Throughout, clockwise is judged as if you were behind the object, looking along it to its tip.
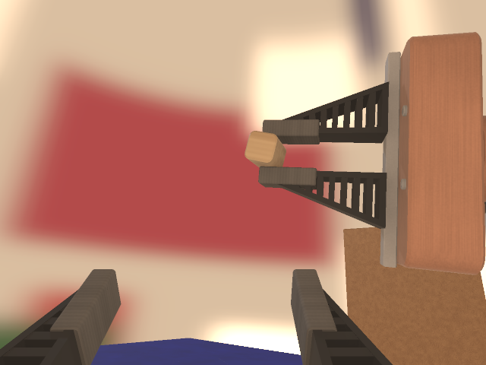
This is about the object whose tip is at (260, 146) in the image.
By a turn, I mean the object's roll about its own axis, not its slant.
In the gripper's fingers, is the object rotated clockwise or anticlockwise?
Anticlockwise

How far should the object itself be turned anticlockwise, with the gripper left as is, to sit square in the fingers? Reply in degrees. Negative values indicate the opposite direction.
-10
